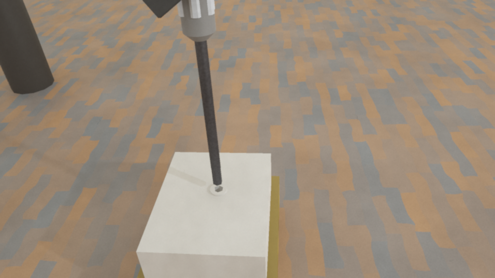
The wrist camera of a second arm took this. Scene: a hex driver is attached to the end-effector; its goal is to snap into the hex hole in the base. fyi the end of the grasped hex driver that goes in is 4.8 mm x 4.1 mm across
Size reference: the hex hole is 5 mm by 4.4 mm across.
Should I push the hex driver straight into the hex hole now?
Yes. It's lined up and straight, so slide it straight in.
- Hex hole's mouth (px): [218, 188]
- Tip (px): [217, 183]
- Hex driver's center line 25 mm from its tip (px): [212, 142]
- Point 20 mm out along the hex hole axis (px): [214, 157]
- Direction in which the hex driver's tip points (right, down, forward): [0.05, 0.81, 0.58]

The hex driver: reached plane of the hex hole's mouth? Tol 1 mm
No
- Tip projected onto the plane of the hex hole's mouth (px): [218, 188]
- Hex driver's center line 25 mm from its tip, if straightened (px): [212, 142]
